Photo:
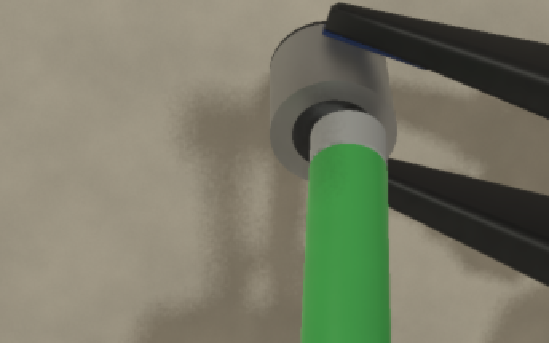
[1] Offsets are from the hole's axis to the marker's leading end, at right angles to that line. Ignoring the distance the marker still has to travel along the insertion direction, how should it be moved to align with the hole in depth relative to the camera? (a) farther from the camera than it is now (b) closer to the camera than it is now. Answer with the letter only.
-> a
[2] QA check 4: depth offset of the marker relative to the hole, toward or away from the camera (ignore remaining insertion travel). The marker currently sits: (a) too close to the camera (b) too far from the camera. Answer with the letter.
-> a
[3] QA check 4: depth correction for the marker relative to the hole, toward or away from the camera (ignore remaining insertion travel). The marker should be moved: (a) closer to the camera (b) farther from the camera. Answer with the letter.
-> b
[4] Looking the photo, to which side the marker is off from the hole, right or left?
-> Right
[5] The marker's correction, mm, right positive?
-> -3.4 mm
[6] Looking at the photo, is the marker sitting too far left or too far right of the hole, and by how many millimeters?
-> Too far right, 3.4 mm
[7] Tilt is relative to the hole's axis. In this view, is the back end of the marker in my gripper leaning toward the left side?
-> Yes
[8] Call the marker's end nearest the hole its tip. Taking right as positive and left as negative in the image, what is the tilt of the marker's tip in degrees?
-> 5°
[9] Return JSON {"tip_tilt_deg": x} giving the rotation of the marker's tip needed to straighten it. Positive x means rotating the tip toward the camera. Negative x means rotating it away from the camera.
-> {"tip_tilt_deg": -7}
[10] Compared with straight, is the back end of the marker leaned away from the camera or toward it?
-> Away from the camera
